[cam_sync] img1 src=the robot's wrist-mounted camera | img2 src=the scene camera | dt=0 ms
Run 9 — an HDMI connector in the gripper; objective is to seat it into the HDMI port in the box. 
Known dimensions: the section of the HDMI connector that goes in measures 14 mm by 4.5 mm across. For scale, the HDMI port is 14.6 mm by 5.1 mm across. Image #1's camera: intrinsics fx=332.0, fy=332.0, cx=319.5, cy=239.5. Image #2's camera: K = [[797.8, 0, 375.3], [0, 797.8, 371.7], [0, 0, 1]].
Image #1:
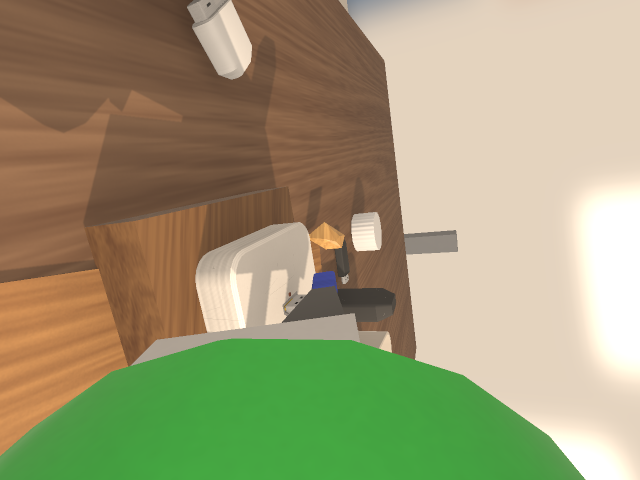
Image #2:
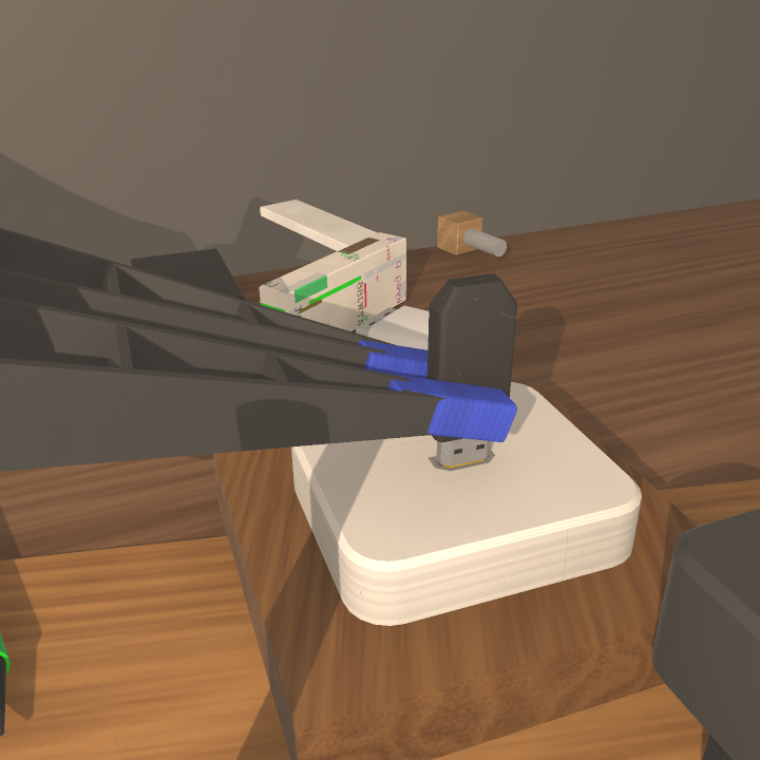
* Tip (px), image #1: (292, 304)
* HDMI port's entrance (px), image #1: (291, 304)
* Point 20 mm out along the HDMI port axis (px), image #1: (330, 304)
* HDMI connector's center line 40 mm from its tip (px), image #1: (373, 304)
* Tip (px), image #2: (464, 458)
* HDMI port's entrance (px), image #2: (463, 459)
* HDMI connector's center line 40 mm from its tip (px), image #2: (472, 316)
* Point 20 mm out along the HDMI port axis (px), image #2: (466, 391)
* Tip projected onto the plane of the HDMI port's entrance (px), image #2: (464, 459)
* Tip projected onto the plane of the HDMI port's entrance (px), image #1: (291, 304)
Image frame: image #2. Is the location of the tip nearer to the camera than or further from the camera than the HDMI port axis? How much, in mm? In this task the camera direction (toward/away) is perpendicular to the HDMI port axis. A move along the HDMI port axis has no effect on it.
Further, 0.1 mm
